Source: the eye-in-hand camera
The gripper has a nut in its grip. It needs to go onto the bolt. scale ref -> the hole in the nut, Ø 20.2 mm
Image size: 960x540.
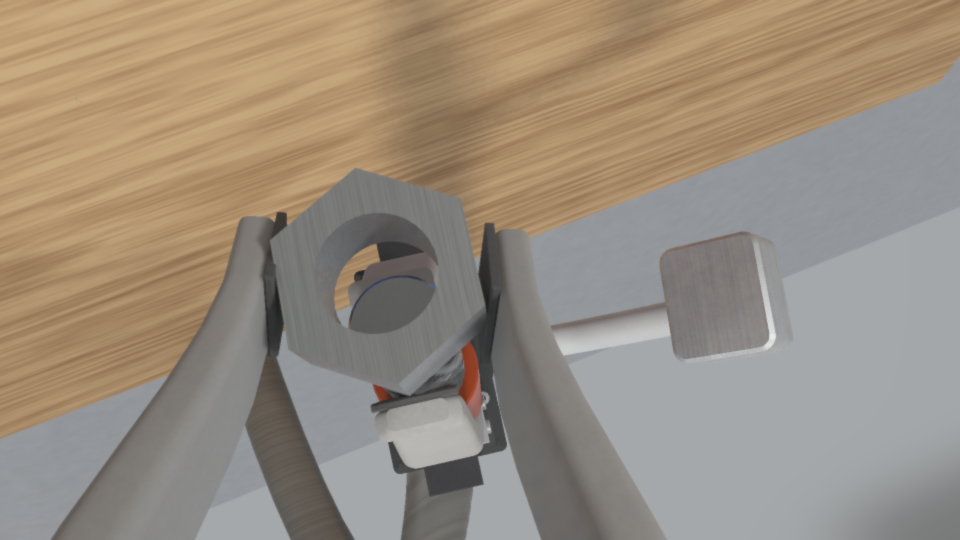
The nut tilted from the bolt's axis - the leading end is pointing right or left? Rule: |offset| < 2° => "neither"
neither
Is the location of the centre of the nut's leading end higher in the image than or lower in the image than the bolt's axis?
Higher
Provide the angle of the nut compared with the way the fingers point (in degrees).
53.6°
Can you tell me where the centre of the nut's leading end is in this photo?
[389, 295]
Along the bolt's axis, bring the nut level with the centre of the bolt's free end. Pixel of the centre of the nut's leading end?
[390, 295]
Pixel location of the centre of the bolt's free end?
[401, 326]
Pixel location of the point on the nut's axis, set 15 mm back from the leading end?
[377, 275]
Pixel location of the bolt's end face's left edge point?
[350, 326]
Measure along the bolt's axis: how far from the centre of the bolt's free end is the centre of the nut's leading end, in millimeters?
Hard to tell when looking along the axis: roughly 0 to 3 mm. A side view would help.
